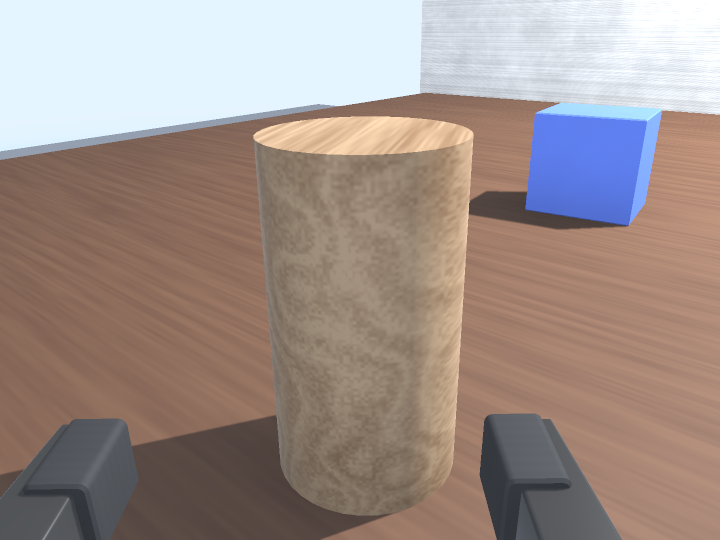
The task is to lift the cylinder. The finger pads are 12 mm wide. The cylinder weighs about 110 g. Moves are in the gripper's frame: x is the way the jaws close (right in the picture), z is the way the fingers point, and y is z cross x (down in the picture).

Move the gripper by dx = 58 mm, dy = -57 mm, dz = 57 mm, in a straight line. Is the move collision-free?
No
